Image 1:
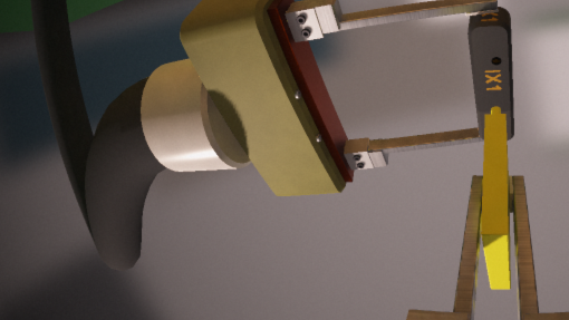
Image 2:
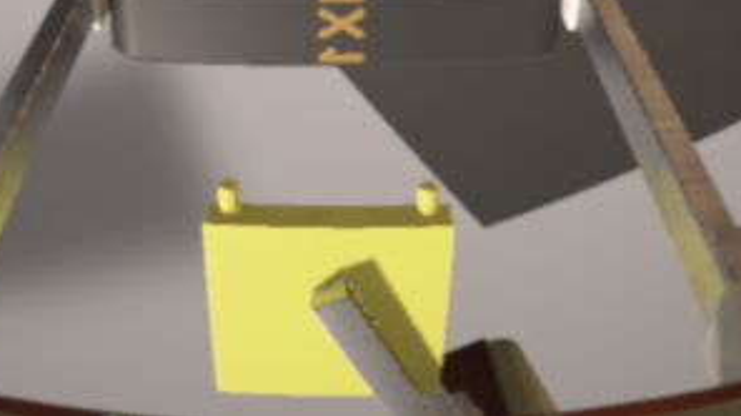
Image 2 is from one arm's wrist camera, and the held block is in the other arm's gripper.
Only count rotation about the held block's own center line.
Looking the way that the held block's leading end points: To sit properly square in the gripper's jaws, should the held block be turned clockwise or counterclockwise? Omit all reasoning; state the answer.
clockwise
